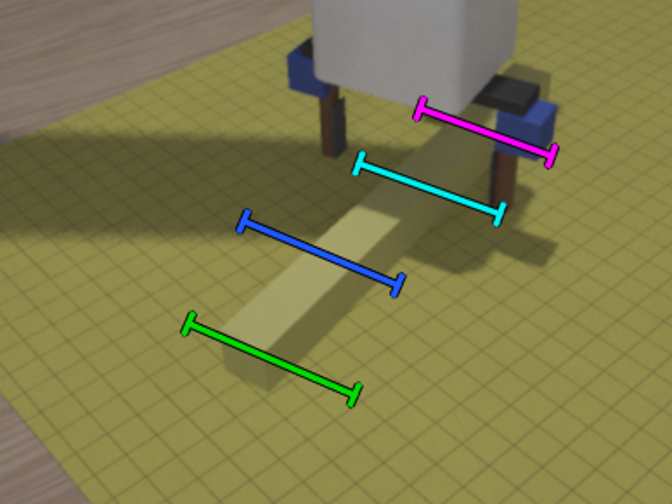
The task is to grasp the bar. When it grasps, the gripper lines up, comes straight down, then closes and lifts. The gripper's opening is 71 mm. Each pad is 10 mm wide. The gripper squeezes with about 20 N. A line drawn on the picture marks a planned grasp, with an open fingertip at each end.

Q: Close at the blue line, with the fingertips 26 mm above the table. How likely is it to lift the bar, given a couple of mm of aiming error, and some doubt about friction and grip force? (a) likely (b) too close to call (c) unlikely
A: c
